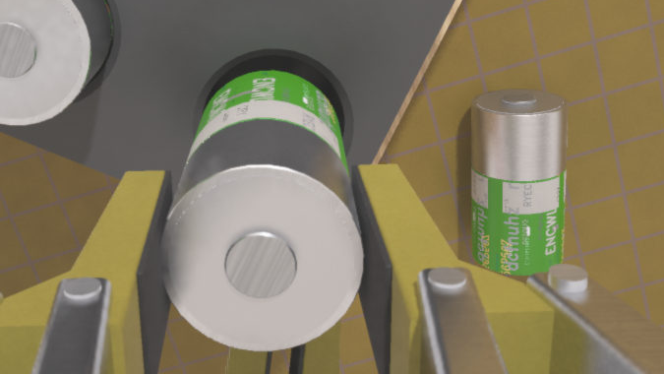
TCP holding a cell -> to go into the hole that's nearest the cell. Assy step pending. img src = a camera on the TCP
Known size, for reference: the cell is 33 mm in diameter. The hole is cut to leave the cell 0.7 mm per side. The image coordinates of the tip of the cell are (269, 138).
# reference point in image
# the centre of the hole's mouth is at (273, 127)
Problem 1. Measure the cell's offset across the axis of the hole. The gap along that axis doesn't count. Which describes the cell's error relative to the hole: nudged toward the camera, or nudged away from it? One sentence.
It's nudged away from the camera.
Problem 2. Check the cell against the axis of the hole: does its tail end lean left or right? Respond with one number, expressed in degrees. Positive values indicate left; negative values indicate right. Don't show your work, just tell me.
2
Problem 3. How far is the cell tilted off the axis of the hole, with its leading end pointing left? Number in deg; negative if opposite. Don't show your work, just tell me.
-2
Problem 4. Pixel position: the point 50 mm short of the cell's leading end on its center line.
(263, 232)
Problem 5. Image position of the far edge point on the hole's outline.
(276, 194)
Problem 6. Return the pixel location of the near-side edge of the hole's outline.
(270, 57)
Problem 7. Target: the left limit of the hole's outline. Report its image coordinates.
(201, 130)
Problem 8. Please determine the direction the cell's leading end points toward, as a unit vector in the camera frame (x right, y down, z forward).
[0.03, -0.29, 0.96]
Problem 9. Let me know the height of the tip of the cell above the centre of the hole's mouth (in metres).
0.0047 m
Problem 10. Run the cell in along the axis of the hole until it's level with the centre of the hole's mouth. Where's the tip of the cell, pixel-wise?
(269, 132)
